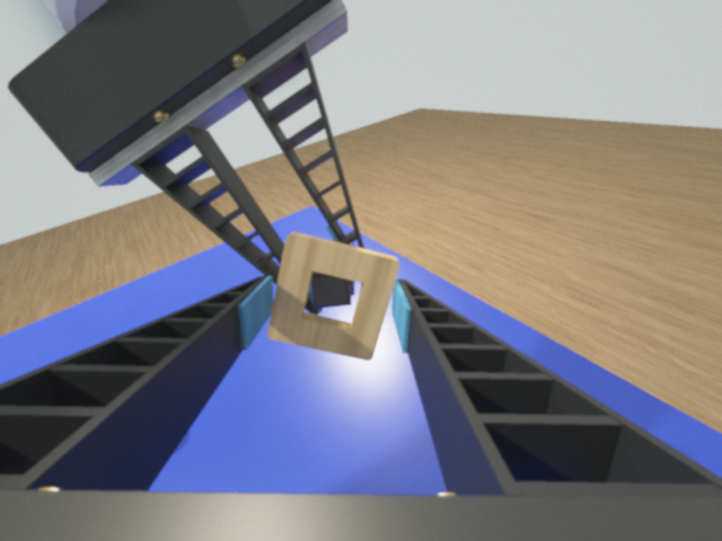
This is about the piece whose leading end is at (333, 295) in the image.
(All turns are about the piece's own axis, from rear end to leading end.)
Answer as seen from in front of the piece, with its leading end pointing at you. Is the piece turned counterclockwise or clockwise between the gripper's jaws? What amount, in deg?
counterclockwise, 13°
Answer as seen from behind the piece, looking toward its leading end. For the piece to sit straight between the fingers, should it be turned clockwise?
no
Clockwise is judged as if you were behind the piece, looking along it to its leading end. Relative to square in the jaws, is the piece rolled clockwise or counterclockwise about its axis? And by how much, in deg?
clockwise, 13°
